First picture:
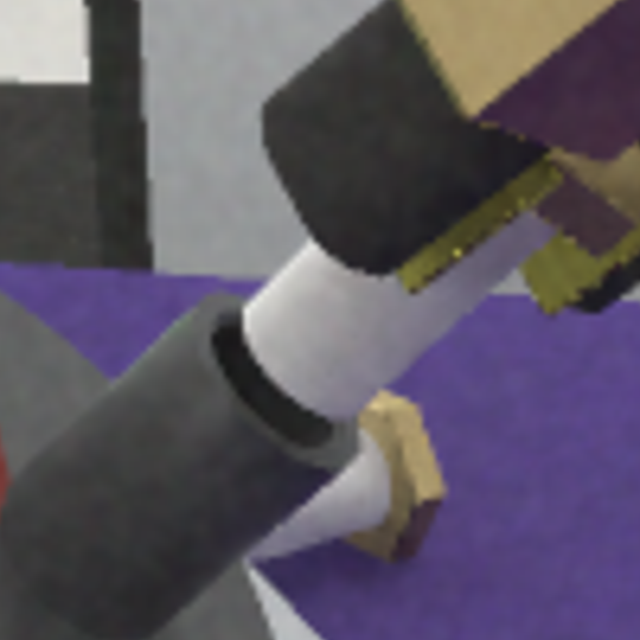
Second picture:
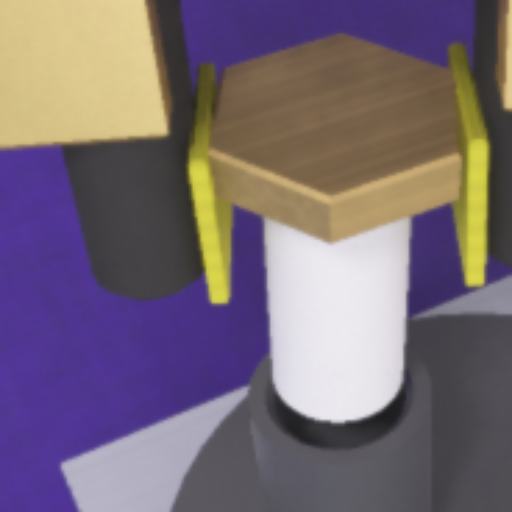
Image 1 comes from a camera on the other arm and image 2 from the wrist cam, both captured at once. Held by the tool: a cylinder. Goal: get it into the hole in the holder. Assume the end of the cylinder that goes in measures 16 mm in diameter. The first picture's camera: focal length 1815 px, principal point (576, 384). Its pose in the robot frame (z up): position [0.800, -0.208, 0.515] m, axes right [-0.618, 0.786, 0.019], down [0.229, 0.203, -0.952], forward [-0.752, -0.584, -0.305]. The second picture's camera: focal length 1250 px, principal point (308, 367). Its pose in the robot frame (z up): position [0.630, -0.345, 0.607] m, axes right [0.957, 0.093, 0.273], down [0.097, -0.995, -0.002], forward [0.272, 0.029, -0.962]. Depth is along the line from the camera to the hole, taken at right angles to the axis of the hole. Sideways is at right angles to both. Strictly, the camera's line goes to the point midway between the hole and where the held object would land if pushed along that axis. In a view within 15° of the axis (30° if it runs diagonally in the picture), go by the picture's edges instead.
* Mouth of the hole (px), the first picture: (279, 379)
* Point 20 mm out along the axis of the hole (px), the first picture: (412, 259)
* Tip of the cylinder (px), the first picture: (304, 357)
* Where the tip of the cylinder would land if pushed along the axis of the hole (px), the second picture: (339, 391)
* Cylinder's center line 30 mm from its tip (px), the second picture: (336, 180)
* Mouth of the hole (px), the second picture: (339, 391)
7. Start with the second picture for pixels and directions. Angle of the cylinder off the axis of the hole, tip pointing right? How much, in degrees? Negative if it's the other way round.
-3
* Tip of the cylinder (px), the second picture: (337, 371)
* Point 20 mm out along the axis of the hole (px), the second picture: (329, 276)
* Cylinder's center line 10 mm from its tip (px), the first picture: (367, 297)
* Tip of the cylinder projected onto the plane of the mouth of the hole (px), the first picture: (279, 379)
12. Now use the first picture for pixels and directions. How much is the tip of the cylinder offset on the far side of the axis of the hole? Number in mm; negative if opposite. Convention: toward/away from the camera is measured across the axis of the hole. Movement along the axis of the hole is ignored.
0.0
